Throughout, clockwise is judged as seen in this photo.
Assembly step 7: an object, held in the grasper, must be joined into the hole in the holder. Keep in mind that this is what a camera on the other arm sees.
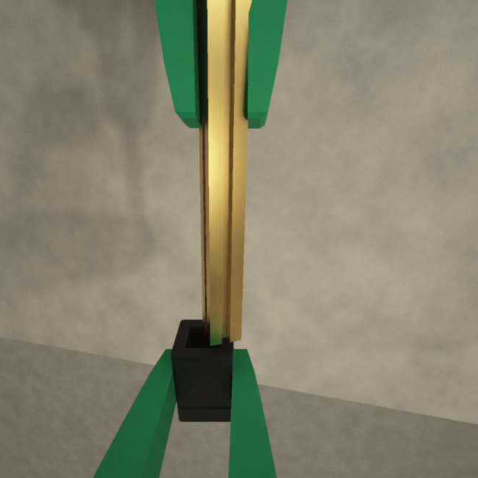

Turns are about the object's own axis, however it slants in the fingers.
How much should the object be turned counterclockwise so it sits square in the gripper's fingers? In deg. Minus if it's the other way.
-21
